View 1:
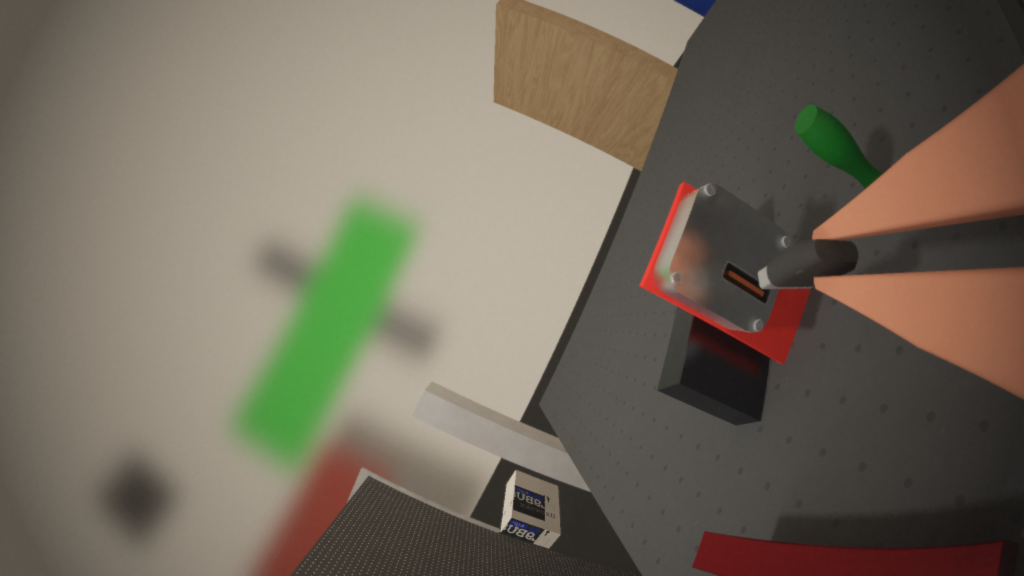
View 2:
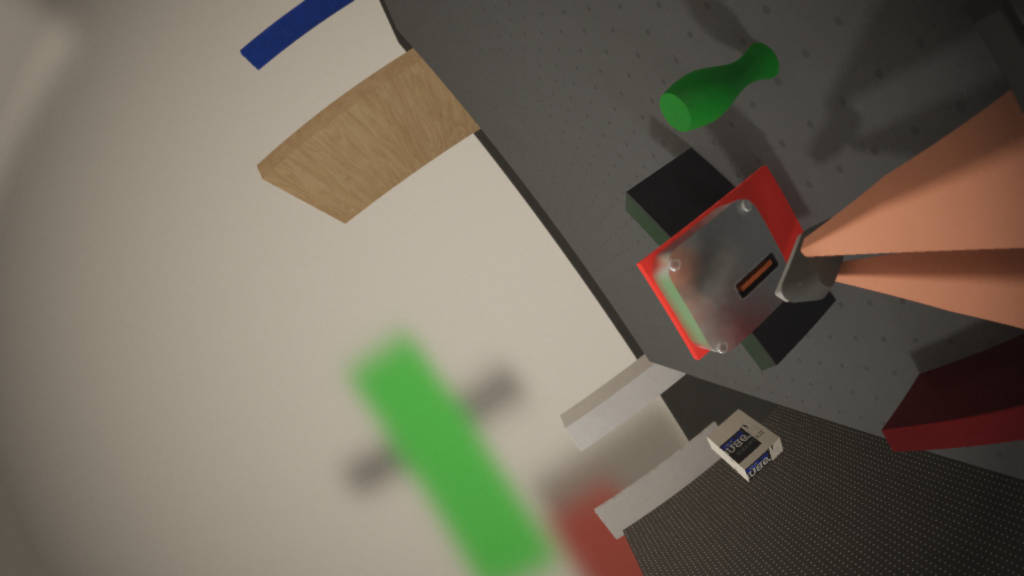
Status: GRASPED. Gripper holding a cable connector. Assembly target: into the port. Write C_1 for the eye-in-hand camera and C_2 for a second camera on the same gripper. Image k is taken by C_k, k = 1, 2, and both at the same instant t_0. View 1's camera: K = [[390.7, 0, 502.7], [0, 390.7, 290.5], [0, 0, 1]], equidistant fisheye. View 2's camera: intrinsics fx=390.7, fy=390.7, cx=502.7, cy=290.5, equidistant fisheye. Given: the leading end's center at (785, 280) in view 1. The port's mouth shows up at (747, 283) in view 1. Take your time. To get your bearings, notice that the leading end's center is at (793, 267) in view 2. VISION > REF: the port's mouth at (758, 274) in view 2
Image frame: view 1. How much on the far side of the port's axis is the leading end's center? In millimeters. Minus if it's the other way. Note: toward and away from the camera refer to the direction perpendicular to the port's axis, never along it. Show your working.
View 1: leading end at (785, 280), port at (747, 283)
View 2: leading end at (793, 267), port at (758, 274)
Let g be the gap along the axis, d the offset away from view 1's camera, and s the offset downward in view 1
s ≈ -1.1 mm
In view 1 it looks 18.1 mm out along the axis: 0.59 g + 0.81 d = 18.1
In view 2 it looks -2.1 mm across the axis (down is positive): -0.85 d + 0.52 s = -2.1
Solving: g = 28.2 mm, d = 1.8 mm
Answer: 1.8

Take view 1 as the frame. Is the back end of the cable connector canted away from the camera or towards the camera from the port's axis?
Towards

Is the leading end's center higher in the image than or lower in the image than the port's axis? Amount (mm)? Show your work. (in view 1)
Leading end at (785, 280), port at (747, 283)
Gap along the axis ≈ 28.5 mm
Pushed straight in, it lands at (750, 281)
Its miss has a component of 2.1 px up in the image
Scale that way ≈ 2.01 px/mm
Offset = 2.1 / 2.01 = 1.0 mm
Answer: 1.0 mm higher

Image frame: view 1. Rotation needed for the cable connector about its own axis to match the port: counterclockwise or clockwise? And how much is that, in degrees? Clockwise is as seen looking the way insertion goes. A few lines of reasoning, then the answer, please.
Across its leading end, its midline runs from (784, 271) to (787, 288)
Matched to the port, that would run from (787, 272) to (784, 288)
So it's rolled about 25° counterclockwise
Answer: 25° clockwise

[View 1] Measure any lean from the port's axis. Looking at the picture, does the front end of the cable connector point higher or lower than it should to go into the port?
lower

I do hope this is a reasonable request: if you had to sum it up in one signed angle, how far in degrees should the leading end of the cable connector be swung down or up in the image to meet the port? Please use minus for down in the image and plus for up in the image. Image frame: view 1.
+16°
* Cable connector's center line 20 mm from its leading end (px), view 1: (812, 265)
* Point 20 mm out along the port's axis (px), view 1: (771, 282)
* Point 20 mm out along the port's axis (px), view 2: (782, 273)
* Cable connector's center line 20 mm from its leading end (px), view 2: (814, 261)
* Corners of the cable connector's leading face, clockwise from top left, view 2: (798, 233), (811, 242), (787, 303), (773, 294)
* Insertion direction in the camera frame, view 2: [0.00, 0.00, 1.00]
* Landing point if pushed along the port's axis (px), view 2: (757, 270)

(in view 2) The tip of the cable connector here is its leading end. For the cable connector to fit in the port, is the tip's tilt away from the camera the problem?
Yes

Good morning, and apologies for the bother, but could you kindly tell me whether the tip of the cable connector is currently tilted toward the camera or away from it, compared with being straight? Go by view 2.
Away
